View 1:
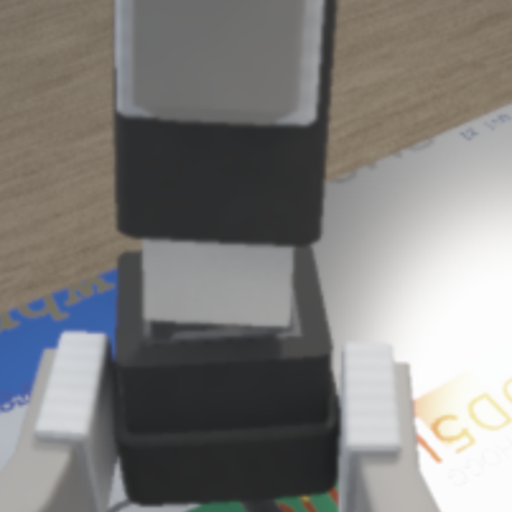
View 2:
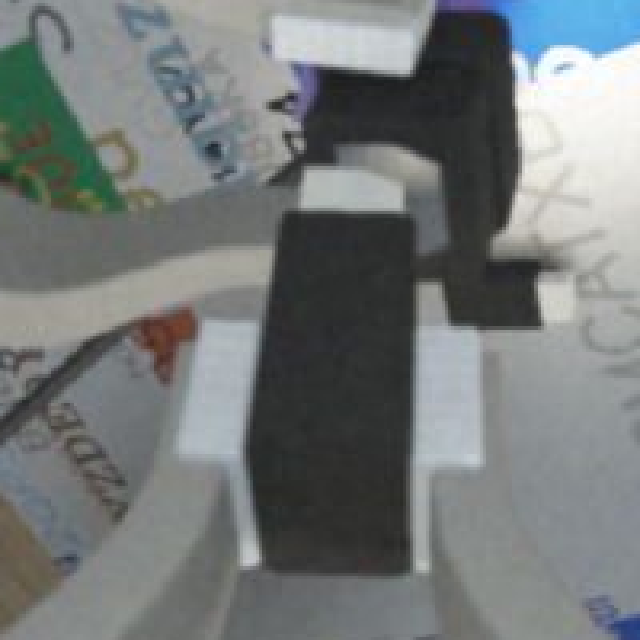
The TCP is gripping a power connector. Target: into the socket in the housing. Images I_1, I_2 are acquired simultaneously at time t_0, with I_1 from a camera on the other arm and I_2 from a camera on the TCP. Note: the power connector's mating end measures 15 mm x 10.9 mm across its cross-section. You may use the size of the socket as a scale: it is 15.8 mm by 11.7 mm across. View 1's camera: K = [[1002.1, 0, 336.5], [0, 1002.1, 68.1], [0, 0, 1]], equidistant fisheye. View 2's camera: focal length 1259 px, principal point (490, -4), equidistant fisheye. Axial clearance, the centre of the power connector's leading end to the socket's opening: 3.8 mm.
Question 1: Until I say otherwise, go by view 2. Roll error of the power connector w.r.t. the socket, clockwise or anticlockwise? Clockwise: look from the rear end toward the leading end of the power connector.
Clockwise

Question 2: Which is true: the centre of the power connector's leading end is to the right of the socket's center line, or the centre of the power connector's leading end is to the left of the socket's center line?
Left

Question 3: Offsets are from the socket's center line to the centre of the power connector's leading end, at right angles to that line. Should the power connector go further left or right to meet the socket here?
right

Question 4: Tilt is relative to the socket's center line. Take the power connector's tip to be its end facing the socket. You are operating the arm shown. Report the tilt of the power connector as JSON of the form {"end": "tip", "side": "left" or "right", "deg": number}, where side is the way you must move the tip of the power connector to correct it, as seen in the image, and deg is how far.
{"end": "tip", "side": "right", "deg": 11}

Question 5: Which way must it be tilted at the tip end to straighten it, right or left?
right

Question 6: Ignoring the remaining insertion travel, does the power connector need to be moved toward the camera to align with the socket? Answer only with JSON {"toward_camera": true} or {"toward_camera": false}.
{"toward_camera": true}
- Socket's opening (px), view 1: (219, 301)
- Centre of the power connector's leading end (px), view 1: (219, 297)
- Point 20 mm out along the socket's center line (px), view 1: (214, 156)
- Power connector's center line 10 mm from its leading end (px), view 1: (221, 215)
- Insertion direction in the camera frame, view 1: [-0.04, 0.87, 0.49]
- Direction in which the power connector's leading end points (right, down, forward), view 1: [-0.07, 0.94, 0.32]
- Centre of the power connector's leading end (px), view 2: (356, 220)
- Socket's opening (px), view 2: (393, 203)
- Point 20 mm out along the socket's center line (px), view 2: (350, 314)
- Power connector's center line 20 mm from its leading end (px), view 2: (345, 343)
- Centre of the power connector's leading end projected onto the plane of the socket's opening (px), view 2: (364, 201)
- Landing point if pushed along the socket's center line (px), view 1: (220, 322)
